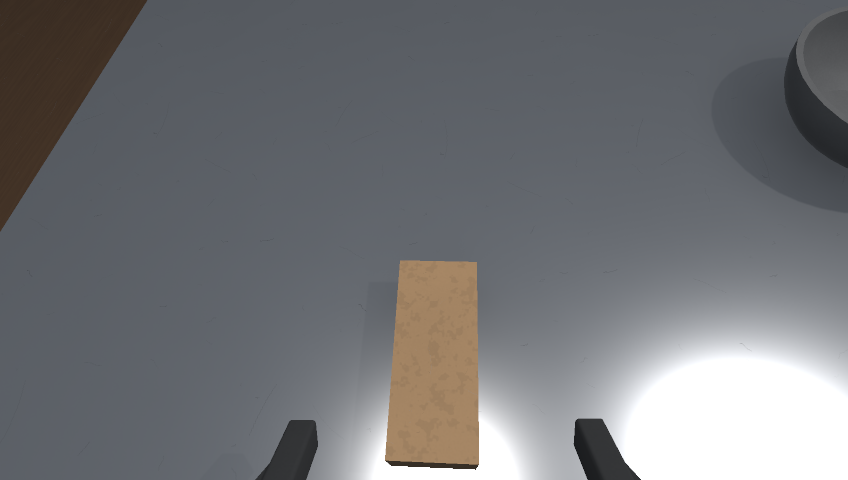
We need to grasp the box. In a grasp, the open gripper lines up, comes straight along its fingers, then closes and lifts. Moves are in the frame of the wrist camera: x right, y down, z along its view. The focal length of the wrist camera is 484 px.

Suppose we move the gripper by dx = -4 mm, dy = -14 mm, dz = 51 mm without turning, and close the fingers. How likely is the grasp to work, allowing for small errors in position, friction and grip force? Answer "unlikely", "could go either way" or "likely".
likely

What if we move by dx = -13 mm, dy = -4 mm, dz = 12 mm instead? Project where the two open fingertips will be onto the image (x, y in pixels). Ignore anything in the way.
(285, 405) and (521, 403)

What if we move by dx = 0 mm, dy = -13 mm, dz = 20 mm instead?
(330, 370) and (555, 368)
